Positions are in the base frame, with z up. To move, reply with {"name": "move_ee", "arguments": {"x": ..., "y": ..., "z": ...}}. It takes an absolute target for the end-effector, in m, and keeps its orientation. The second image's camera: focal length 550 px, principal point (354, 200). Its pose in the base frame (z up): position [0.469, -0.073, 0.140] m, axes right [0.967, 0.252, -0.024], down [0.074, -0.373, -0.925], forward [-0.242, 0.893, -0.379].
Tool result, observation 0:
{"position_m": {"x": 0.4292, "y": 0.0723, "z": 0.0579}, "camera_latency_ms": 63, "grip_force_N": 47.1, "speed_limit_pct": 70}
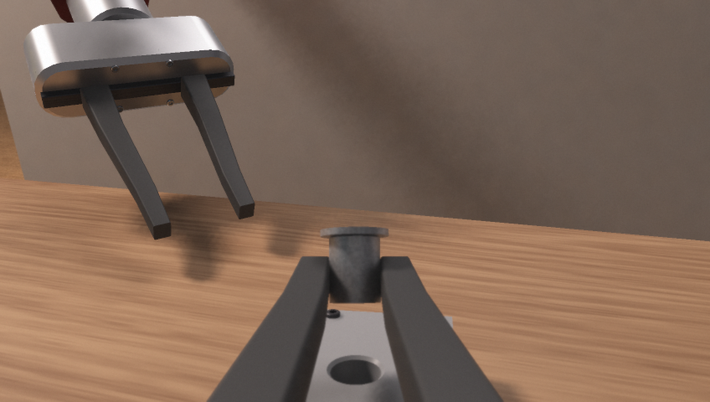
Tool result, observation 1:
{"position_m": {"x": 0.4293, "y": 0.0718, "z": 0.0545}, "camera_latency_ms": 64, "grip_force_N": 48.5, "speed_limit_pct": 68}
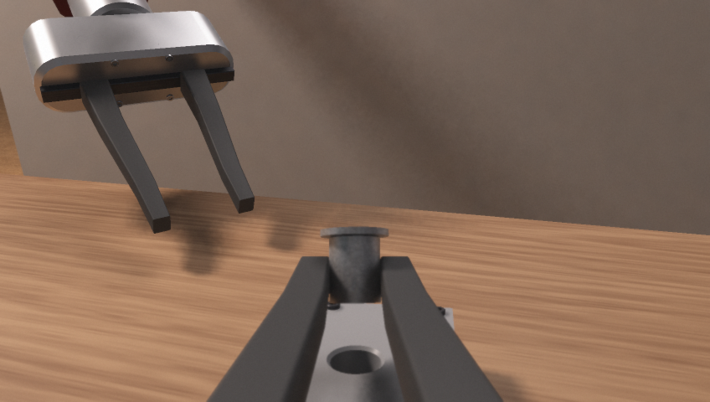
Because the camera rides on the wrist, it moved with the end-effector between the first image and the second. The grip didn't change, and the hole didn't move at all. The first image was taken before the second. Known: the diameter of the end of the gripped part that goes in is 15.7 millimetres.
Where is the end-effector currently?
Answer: {"x": 0.4293, "y": 0.0718, "z": 0.0545}
